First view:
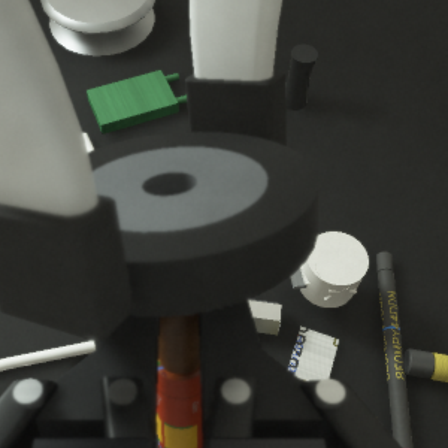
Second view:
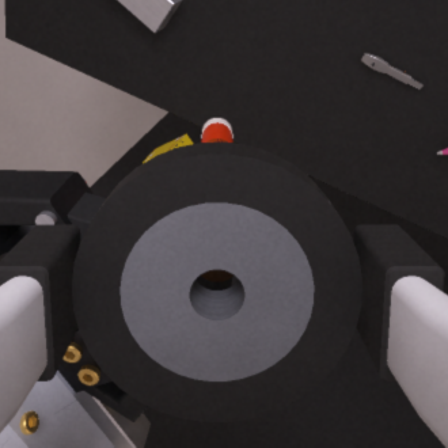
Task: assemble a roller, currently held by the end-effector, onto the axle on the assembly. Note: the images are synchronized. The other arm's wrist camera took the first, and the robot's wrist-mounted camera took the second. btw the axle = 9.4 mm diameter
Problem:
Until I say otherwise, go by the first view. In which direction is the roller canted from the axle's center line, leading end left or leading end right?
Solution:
right
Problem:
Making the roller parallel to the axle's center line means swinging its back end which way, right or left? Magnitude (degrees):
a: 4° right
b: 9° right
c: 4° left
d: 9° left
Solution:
a
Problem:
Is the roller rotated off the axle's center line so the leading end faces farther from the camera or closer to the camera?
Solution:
closer
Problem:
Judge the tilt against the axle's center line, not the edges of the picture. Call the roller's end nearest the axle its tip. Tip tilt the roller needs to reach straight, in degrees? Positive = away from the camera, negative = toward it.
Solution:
+3°
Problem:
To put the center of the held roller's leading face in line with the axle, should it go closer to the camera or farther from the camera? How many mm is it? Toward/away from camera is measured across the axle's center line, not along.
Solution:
0.2 mm closer
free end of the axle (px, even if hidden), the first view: (177, 246)
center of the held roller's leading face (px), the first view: (175, 233)
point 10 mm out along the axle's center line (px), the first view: (176, 201)
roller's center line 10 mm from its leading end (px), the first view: (169, 186)
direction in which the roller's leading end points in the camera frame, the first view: [0.10, 0.86, 0.50]
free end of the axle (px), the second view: (217, 262)
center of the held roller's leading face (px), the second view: (217, 267)
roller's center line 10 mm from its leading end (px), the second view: (217, 293)
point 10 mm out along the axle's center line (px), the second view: (217, 290)
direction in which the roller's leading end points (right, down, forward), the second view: [0.00, -0.17, 0.98]
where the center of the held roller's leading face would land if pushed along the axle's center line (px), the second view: (217, 260)
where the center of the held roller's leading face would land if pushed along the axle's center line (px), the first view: (175, 245)
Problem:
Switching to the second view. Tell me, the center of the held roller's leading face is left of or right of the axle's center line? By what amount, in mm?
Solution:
0.0 mm
